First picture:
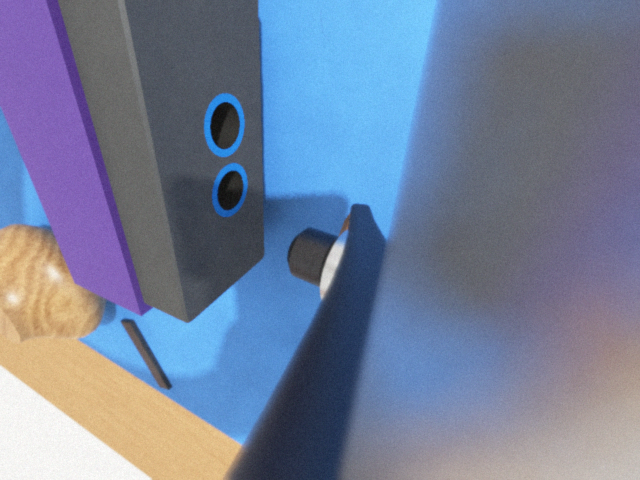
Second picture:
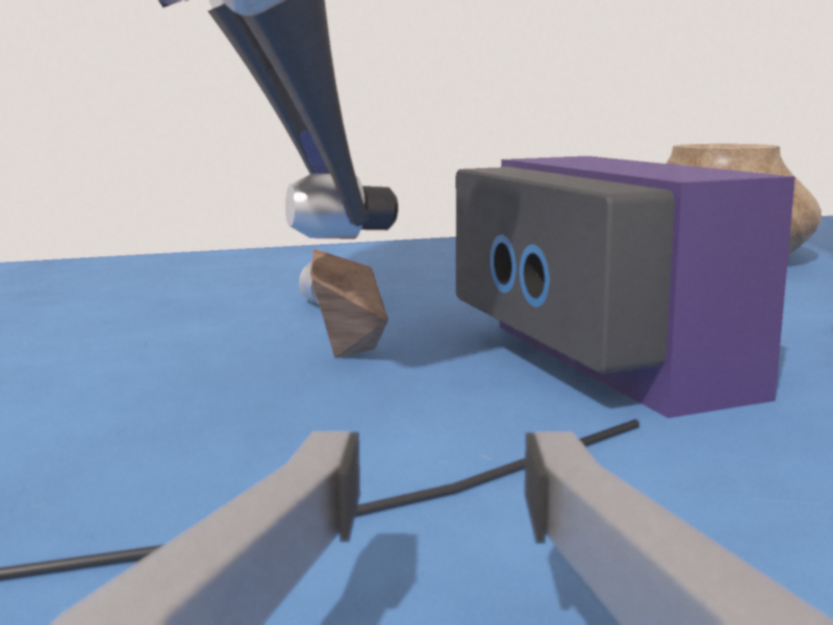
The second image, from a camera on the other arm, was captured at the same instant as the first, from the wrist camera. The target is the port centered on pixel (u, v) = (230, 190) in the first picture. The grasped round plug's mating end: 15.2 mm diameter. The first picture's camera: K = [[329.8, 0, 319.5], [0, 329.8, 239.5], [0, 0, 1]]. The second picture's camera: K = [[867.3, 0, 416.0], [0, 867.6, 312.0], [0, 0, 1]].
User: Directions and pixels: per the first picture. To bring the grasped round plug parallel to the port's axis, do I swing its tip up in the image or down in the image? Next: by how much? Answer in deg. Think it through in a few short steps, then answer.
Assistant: Tip at (297, 249)
10 mm back along its center line: (327, 261)
If it were straight, that would be at (328, 259)
The difference has a component of 1.3 px down in the image
At about 3.55 px/mm, that's 1.3 / 3.55 = 0.4 mm
Its tail end leans asin(0.4 / 10) = 2° that way, so its tip points up in the image
Answer: Down, 2°

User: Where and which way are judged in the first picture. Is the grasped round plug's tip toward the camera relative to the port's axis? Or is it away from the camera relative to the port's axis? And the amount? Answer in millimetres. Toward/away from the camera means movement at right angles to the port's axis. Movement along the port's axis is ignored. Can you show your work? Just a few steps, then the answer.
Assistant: The first picture: tip at (297, 249), port at (230, 190)
The second picture: tip at (393, 208), port at (502, 263)
Let g be the gap along the axis, d the offset away from the first picture's camera, and s the offset downward in the first picture
s ≈ 12.3 mm
In the first picture it looks 22.3 mm out along the axis: 0.81 g + 0.59 d - 0.03 s = 22.3
In the second picture it looks -21.9 mm across the axis (down is positive): 0.71 d - 0.71 s = -21.9
Solving: g = 41.5 mm, d = -18.5 mm
Answer: Toward, 18.5 mm

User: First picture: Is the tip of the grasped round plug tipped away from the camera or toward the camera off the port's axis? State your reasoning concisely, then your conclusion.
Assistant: If it were straight, the grasped round plug would be seen about 67° from end-on
It's seen about 63° from end-on
Its tail end leans 67 - 63 = 4° toward the camera, so its tip points away from the camera
Answer: Away

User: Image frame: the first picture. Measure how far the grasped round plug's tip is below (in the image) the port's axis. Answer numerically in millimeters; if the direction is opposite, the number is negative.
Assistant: 12.3
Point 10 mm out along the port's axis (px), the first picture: (252, 196)
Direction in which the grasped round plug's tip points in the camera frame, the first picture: [-0.86, -0.31, 0.41]
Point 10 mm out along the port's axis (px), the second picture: (477, 265)
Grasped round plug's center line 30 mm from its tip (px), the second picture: (308, 205)
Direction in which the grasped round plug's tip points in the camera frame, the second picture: [0.93, -0.01, 0.37]
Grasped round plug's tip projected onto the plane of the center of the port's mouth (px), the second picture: (503, 202)
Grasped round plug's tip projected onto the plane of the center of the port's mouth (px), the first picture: (188, 213)
